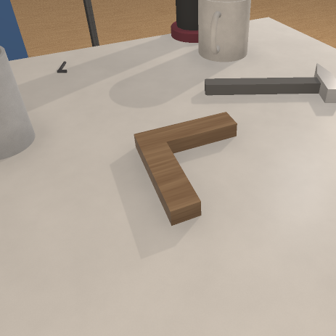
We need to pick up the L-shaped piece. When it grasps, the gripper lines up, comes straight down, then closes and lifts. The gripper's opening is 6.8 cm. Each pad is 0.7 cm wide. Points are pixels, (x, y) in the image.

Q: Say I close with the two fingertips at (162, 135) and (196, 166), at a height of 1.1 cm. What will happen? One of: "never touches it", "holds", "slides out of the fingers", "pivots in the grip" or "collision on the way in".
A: collision on the way in
